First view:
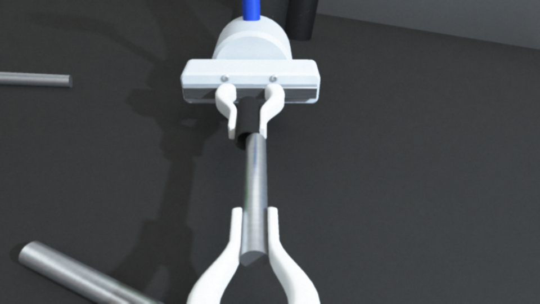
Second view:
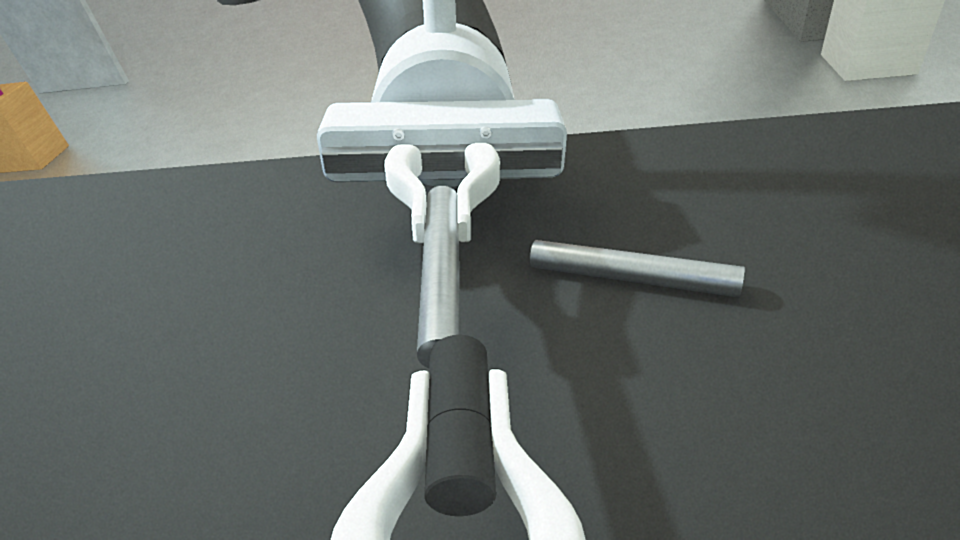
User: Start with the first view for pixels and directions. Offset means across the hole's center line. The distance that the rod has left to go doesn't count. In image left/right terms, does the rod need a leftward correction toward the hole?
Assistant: Yes
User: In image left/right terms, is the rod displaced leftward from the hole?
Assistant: No
